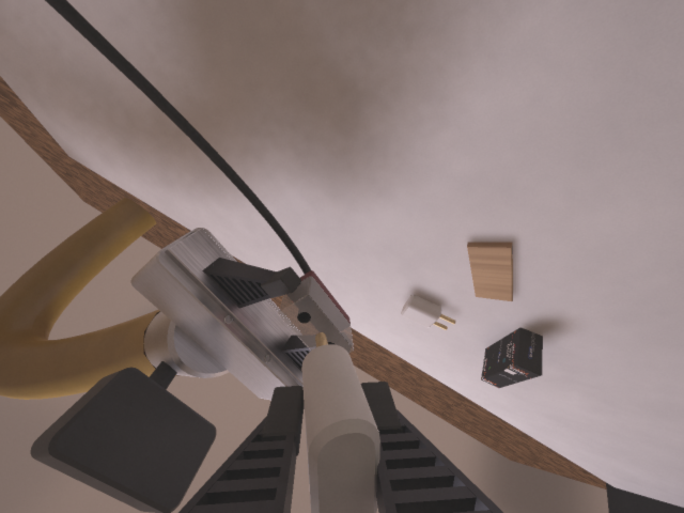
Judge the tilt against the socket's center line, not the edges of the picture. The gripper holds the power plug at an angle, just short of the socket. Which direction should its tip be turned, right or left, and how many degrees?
Right, 8 degrees

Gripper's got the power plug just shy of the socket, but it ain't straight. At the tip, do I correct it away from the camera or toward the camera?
Toward

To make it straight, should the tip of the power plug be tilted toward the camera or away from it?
The tip should be tilted 9° toward the camera.

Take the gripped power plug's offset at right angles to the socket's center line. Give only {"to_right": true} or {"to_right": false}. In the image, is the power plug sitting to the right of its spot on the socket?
{"to_right": true}

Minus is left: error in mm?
2.2 mm

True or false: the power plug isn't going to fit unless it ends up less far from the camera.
True

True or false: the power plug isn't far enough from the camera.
False

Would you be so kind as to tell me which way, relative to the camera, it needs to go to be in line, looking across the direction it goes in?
Toward the camera

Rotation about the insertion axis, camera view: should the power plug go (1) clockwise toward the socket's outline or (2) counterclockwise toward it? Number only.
2
